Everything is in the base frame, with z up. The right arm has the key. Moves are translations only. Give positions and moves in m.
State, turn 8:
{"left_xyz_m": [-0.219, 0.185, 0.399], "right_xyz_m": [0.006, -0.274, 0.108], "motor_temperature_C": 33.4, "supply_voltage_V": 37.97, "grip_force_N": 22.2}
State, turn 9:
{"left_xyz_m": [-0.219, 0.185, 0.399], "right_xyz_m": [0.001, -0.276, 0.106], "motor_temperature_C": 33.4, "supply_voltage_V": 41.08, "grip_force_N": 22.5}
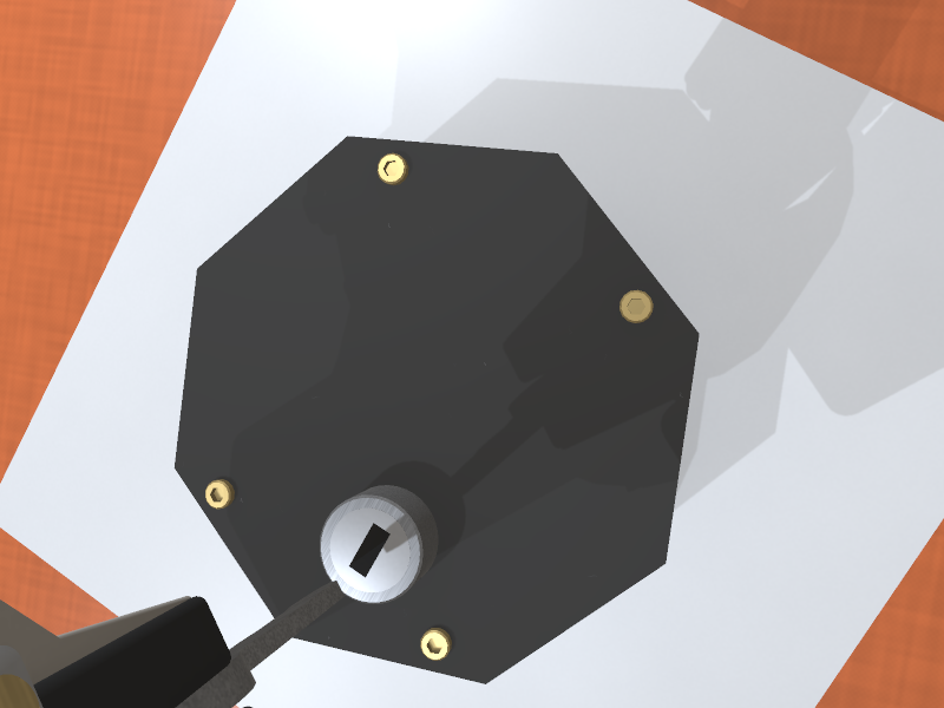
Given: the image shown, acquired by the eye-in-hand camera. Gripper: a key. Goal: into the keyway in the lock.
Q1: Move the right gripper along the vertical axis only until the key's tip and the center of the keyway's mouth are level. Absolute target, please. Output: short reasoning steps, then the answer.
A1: Now at [0.001, -0.276, 0.106]
Move by [0.000, 0.000, -0.011]
x: 0.001 + 0.000 = 0.001
y: -0.276 + 0.000 = -0.276
z: 0.106 - 0.011 = 0.095
Answer: [0.001, -0.276, 0.095]
